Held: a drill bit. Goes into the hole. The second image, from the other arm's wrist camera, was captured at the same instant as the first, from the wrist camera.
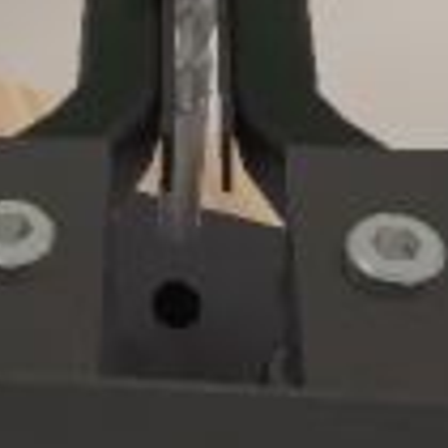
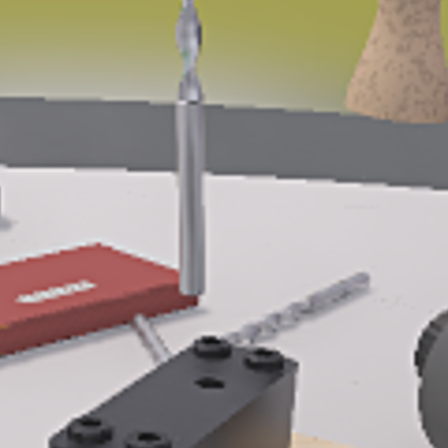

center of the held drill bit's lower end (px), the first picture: x=178, y=225
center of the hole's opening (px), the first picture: x=176, y=304
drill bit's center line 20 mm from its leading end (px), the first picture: x=183, y=131
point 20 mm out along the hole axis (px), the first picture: x=172, y=244
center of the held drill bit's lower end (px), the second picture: x=192, y=293
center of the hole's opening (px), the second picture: x=210, y=383
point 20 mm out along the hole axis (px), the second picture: x=220, y=248
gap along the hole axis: 12.9 mm
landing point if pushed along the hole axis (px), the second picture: x=186, y=378
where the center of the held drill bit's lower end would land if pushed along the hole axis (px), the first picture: x=180, y=264
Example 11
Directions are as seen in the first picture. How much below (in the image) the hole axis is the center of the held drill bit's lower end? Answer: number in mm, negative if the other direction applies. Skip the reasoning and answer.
-3.5
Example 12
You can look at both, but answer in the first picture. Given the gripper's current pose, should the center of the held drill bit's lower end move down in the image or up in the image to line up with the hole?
down
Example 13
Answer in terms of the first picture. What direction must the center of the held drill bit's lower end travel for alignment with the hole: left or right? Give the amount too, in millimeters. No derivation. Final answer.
0.7 mm left
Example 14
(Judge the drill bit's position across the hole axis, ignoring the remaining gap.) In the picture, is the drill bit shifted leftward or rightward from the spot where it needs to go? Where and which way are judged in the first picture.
It's shifted rightward.
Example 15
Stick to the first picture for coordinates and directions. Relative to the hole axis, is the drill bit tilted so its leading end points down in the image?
yes
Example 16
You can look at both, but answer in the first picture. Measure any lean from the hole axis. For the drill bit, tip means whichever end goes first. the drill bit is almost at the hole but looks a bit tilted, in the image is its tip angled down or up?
its tip is angled down.
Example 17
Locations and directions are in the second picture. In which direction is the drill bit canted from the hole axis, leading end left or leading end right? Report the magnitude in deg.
4 deg right
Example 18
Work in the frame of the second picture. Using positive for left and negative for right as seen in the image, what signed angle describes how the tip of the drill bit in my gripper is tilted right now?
-4°
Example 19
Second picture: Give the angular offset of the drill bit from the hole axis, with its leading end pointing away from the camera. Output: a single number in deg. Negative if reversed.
-3
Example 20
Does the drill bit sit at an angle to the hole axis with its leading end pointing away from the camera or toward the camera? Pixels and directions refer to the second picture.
toward
